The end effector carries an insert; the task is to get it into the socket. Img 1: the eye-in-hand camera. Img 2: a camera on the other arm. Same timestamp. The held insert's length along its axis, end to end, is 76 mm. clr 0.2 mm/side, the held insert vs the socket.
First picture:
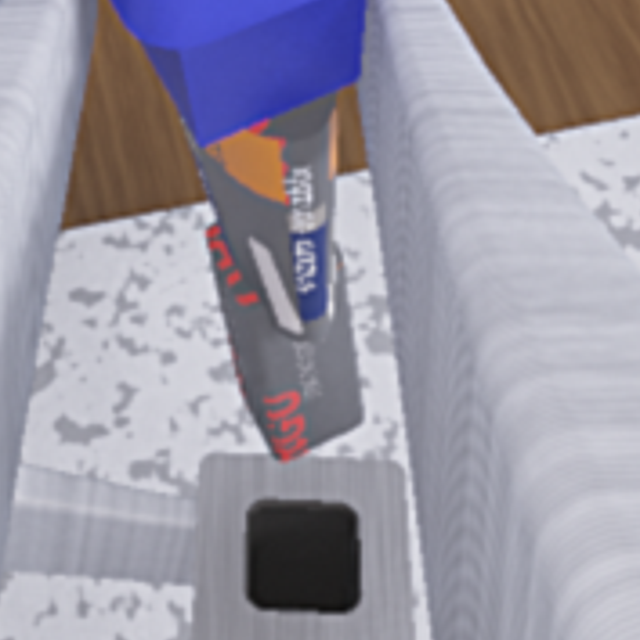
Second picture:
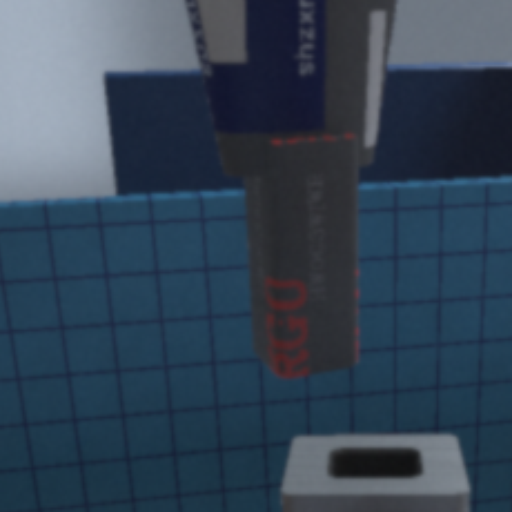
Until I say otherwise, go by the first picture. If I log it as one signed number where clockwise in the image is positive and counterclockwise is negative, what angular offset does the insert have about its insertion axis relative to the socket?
-25.5°
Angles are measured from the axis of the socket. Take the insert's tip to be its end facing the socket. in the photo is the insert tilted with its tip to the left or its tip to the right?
right
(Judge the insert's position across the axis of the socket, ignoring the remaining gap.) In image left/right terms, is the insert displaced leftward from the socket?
Yes
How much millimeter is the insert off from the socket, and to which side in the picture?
1 mm to the left
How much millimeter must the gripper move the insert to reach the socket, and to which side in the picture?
1 mm to the right
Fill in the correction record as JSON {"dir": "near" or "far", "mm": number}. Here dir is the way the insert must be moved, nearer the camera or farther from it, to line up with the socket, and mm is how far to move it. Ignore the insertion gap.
{"dir": "near", "mm": 7}
